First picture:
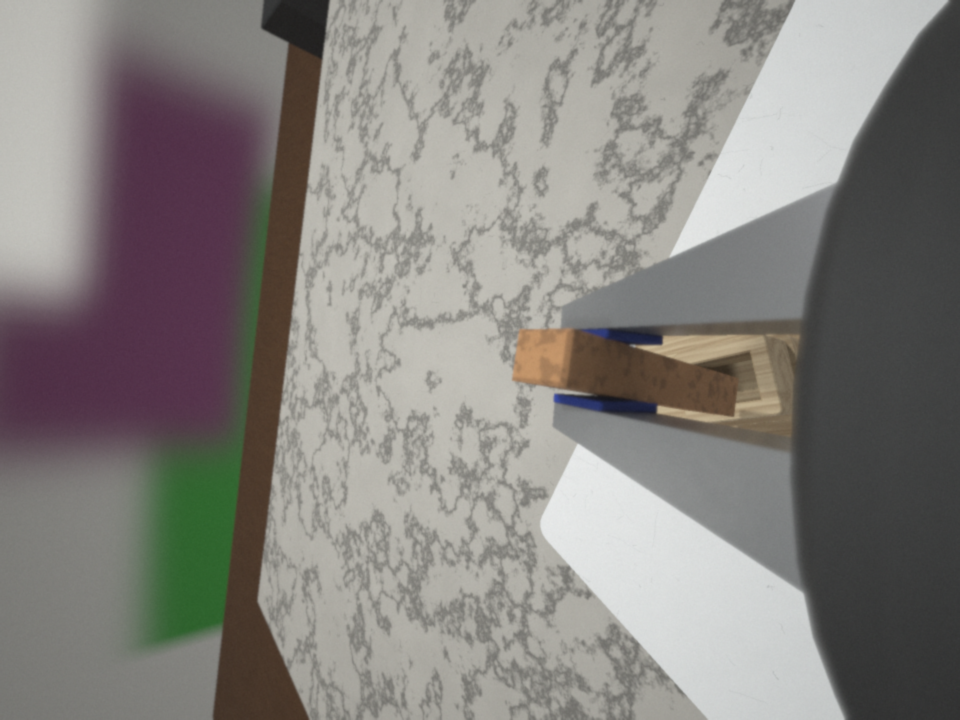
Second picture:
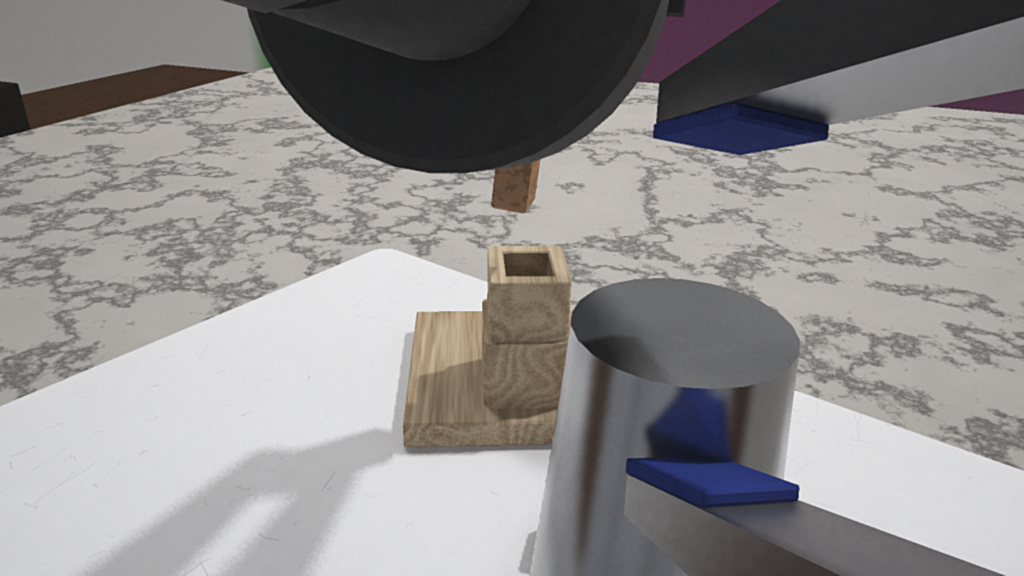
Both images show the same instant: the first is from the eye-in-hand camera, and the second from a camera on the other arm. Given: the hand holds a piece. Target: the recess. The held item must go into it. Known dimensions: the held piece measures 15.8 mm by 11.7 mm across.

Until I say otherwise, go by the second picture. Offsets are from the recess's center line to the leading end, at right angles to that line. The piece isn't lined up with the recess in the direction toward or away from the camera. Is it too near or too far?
Too near

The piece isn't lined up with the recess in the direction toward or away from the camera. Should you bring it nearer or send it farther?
Farther

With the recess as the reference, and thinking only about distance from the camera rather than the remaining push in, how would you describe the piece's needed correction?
Further from the camera

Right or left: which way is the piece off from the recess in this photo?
It's off to the left.

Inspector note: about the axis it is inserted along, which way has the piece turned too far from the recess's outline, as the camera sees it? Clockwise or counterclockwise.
clockwise

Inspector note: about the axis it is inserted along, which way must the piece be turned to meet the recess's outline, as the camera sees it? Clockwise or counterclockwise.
counterclockwise

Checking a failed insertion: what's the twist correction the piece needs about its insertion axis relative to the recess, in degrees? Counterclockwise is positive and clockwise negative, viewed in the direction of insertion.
16°

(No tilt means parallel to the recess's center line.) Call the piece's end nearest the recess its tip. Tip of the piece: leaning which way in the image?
Left

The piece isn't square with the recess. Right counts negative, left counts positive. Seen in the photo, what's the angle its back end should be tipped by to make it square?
6°

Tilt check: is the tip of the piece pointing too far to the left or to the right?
left
